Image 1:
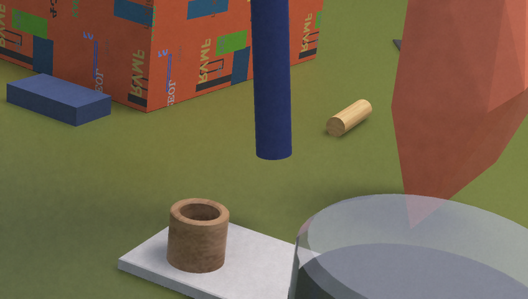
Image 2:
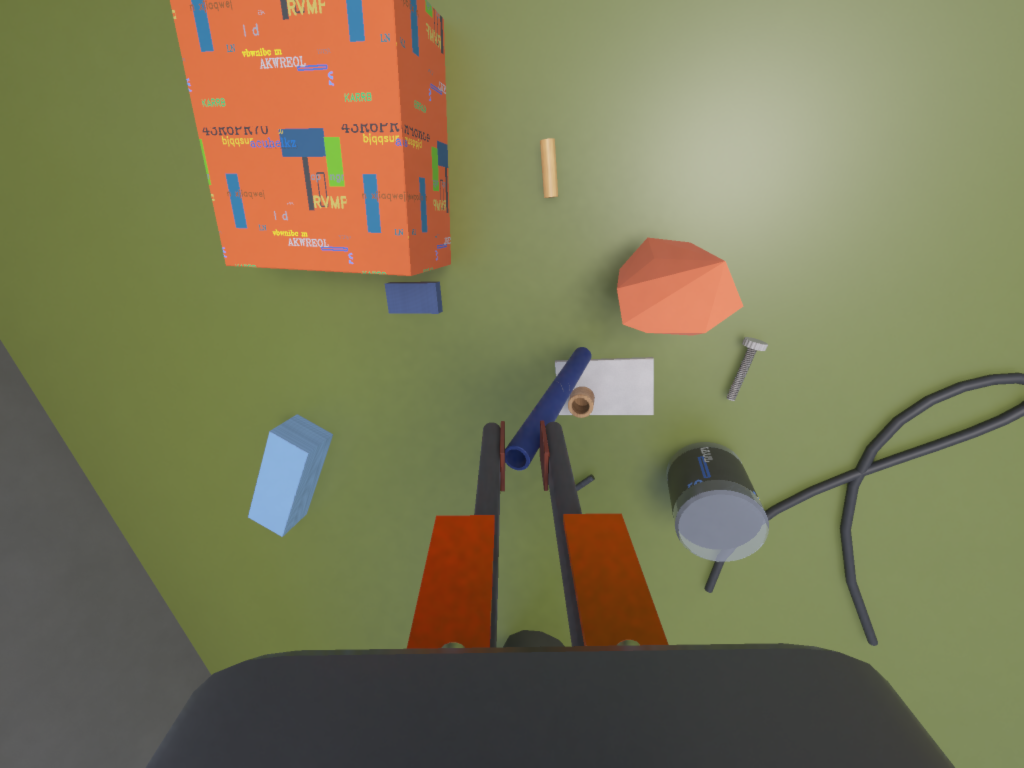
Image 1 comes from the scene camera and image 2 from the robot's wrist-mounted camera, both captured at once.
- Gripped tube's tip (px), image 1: x=274, y=153
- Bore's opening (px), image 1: x=200, y=210
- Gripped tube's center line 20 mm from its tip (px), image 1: x=272, y=97
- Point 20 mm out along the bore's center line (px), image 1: x=205, y=150
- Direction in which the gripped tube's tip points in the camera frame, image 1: [0.03, 0.93, 0.36]
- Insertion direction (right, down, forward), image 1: [-0.11, 0.92, 0.37]
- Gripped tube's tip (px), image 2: x=582, y=355
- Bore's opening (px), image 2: x=580, y=406
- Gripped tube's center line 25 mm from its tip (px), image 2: x=573, y=369
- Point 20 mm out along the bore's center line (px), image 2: x=577, y=418
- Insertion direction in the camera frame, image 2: [0.23, -0.35, 0.91]
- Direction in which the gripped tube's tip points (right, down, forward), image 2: [0.35, -0.39, 0.85]
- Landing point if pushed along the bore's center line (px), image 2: x=583, y=352
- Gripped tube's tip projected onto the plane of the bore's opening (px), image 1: x=271, y=173
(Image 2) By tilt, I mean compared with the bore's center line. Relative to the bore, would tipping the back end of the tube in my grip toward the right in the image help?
Yes
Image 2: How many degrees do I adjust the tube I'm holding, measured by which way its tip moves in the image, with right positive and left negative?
-7°
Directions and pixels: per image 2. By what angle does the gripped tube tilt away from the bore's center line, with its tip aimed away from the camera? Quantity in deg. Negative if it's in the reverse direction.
-5
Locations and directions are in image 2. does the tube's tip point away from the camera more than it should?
no
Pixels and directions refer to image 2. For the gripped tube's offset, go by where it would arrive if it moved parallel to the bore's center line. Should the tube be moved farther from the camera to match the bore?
Yes
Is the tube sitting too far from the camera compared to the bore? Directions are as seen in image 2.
No
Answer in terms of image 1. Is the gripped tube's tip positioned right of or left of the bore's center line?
Right
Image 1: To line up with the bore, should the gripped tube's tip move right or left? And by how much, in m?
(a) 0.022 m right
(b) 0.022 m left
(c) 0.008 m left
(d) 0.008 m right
b
